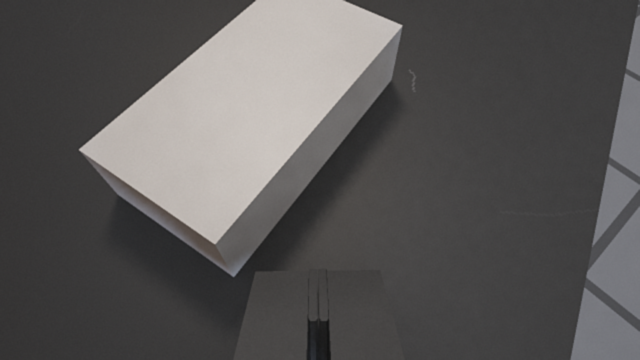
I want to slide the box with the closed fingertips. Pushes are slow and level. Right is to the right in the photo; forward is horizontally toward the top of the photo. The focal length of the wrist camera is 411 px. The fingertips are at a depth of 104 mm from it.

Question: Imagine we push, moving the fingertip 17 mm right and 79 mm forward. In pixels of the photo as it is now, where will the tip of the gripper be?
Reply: (367, 72)

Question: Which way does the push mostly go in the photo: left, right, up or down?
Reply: up

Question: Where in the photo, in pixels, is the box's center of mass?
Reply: (262, 108)

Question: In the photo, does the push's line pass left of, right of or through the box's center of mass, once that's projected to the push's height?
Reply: Right of it

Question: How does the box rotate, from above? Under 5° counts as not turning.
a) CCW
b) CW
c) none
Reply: a

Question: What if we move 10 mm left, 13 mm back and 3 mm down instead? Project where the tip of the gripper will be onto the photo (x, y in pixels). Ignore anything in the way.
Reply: (275, 355)

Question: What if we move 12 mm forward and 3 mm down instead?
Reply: (318, 254)

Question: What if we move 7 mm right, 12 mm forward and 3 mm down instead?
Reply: (344, 255)

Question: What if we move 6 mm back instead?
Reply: (318, 320)
